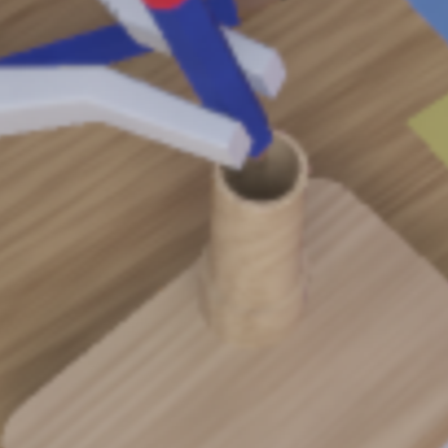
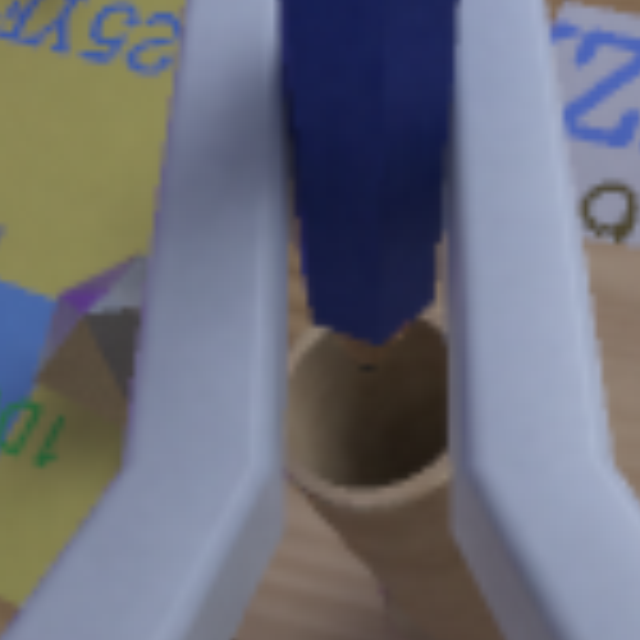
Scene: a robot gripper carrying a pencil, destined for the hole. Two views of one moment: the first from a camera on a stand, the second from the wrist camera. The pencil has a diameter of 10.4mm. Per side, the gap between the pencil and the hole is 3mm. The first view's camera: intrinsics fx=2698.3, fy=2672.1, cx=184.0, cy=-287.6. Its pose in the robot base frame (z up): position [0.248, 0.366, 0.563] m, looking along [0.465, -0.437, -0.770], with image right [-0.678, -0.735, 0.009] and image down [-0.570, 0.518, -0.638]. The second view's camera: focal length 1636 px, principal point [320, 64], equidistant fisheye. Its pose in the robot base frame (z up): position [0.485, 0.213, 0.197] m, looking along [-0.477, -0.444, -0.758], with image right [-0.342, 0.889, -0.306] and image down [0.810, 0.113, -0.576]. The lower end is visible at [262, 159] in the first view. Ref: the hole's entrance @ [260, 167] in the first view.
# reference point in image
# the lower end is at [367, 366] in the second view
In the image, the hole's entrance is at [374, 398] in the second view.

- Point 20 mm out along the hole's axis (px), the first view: [263, 116]
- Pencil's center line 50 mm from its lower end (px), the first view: [218, 79]
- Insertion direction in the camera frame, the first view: [-0.01, 0.64, 0.77]
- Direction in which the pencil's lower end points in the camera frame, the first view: [0.19, 0.45, 0.87]
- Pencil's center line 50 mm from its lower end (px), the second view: [365, 26]
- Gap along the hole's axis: 4.7 mm
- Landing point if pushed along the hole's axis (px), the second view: [383, 390]
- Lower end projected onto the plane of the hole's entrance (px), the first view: [261, 171]
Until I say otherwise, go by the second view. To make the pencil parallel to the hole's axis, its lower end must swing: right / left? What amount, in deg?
Right, 16.2°
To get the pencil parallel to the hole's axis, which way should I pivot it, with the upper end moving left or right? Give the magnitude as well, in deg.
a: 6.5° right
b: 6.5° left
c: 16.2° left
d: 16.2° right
c
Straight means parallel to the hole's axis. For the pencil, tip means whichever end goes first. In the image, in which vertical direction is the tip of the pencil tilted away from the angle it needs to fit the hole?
Up
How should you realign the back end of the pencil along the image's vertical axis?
Tilt it up
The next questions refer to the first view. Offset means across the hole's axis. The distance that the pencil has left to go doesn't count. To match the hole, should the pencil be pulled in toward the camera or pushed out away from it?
Pushed out
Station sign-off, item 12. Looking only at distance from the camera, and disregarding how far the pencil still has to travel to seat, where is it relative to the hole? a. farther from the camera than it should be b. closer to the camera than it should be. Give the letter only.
b
